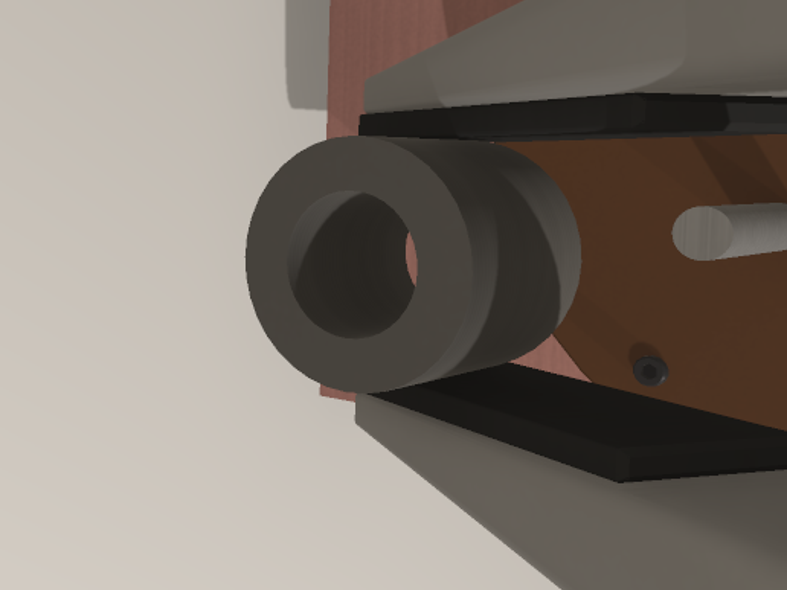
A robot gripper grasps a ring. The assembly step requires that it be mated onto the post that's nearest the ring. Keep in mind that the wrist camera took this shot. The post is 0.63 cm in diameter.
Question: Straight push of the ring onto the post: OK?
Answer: Yes. It's lined up and straight, so guide it straight on.
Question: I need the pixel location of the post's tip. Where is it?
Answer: (702, 233)
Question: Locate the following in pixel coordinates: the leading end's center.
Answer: (465, 253)
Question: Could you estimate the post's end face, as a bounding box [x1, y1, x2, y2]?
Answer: [672, 206, 733, 260]
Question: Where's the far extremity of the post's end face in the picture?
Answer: (672, 236)
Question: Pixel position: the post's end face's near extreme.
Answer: (733, 230)
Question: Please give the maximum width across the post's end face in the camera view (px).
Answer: 61 px
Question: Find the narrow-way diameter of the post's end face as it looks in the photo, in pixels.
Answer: 54 px
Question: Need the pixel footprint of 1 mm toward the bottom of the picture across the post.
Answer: 8.7
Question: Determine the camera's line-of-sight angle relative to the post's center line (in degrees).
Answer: 18°
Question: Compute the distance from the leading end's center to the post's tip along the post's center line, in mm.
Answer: 53 mm
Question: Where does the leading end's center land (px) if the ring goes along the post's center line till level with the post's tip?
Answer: (695, 233)
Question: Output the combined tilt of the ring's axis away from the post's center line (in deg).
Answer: 0°
